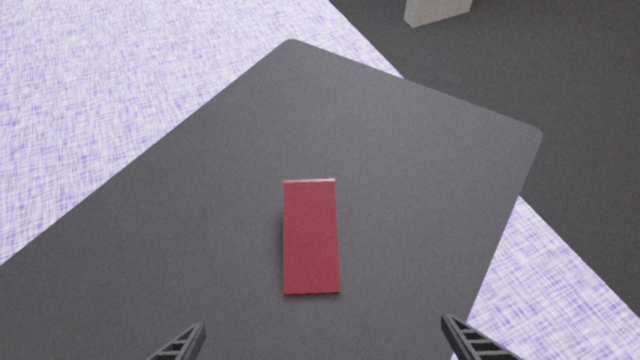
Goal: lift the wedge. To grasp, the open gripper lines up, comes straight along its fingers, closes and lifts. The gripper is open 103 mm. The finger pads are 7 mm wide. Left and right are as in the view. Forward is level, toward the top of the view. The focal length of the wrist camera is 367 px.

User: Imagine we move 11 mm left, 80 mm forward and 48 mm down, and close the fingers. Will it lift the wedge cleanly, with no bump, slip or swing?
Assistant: Yes.

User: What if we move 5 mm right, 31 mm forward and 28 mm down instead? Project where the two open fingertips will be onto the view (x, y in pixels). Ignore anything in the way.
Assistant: (238, 284) and (425, 277)

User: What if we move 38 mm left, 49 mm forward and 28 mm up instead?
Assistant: (126, 202) and (350, 194)
